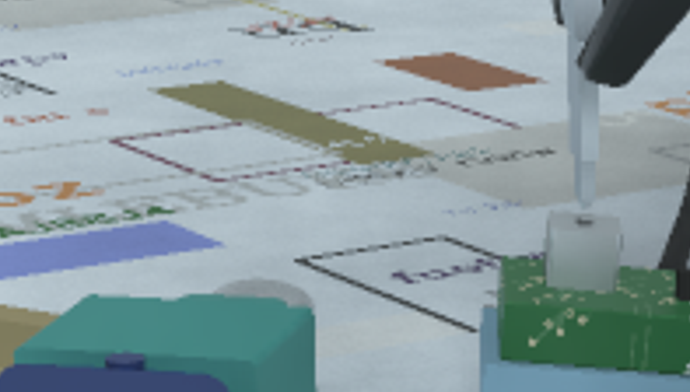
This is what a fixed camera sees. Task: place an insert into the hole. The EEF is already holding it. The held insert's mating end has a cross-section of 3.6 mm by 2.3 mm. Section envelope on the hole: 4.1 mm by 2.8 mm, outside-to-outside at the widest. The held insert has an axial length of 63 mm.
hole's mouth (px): [585, 222]
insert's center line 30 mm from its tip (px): [581, 22]
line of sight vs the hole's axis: 77°
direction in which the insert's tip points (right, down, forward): [0.00, 0.95, 0.32]
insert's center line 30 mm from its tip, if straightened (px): [603, 21]
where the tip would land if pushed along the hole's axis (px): [583, 226]

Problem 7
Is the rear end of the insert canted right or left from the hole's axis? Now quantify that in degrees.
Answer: left, 6°

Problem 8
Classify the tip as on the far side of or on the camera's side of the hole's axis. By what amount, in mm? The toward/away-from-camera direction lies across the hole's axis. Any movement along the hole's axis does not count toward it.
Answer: Unclear from this view: somewhere between 8.0 mm to the camera's side and 3.0 mm to the far side. A closer look or another angle would help.

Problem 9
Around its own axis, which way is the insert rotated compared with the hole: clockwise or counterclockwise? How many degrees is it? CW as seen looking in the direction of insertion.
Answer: Hard to tell from this view: probably between 0° and 72° counterclockwise. I'd look again from closer, or from another side.

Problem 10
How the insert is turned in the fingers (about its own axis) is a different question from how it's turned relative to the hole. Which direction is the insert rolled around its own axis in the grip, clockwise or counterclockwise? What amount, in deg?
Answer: Hard to tell from this view: probably between 24° clockwise and 48° counterclockwise. I'd look again from closer, or from another side.
